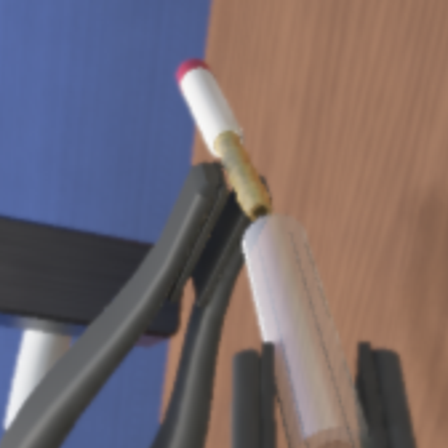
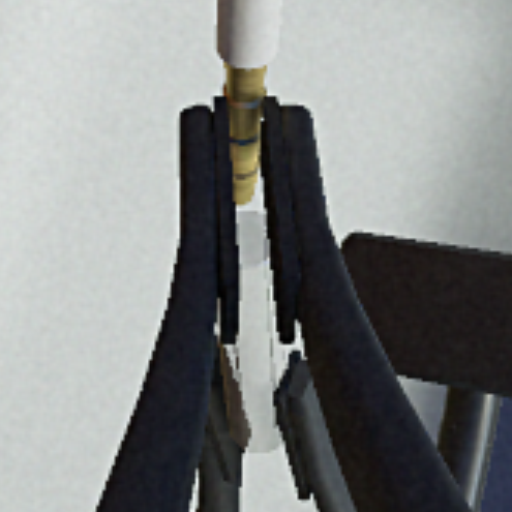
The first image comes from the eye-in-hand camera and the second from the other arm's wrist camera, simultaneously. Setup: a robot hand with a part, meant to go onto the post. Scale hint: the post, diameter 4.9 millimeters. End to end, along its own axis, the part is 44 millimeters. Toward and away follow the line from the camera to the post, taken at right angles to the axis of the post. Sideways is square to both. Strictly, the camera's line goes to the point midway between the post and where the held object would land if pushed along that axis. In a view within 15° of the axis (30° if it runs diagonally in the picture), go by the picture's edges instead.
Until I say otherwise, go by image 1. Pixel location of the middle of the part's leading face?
(274, 239)
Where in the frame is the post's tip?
(261, 212)
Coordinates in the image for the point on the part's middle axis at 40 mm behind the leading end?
(325, 431)
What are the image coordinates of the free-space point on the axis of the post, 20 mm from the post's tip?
(295, 283)
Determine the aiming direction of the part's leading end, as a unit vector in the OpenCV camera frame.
[-0.15, -0.59, 0.79]
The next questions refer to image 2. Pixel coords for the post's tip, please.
(237, 193)
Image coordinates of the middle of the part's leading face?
(244, 237)
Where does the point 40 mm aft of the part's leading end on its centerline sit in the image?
(258, 409)
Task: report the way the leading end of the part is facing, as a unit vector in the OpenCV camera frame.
[-0.08, -0.75, -0.65]
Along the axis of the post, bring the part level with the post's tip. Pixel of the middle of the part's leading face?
(248, 182)
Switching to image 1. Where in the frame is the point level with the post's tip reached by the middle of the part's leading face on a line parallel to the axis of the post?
(256, 202)
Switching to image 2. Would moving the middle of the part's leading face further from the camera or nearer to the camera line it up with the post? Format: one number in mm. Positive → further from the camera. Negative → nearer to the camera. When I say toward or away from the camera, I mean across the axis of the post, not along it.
-2
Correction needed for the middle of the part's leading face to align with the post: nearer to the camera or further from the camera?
Nearer
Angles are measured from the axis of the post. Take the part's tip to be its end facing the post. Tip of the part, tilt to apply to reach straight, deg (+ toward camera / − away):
3°
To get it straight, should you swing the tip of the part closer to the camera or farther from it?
closer
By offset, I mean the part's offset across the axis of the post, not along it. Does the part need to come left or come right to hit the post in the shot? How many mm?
Left, 1 mm
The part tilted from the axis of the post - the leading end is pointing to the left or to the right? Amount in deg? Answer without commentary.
Left, 5°
